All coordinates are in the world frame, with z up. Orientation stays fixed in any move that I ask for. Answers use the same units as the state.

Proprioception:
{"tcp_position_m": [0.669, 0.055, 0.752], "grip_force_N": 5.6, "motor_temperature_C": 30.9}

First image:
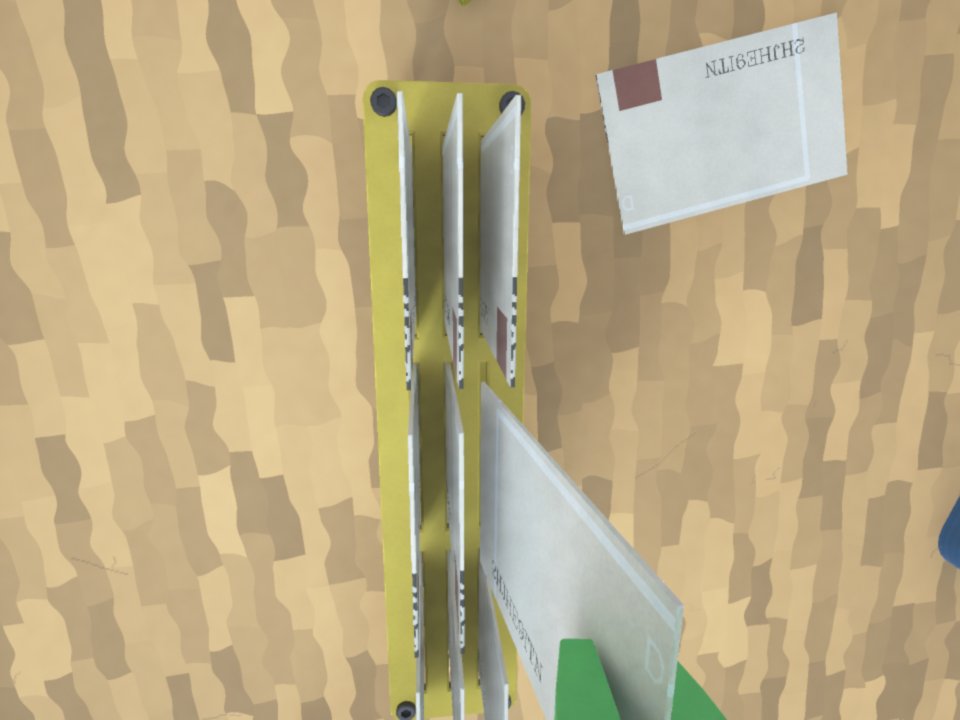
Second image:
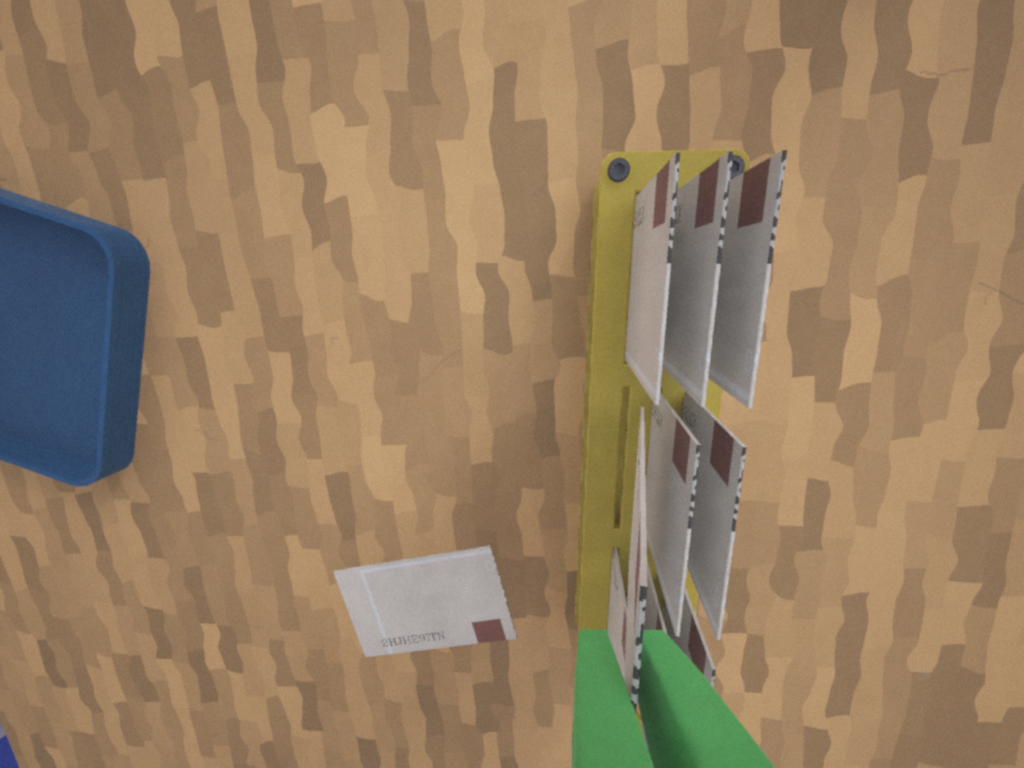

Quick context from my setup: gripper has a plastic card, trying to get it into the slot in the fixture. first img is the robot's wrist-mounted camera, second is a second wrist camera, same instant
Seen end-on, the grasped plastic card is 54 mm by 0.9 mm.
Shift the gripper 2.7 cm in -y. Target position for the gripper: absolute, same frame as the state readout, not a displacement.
[0.669, 0.028, 0.752]
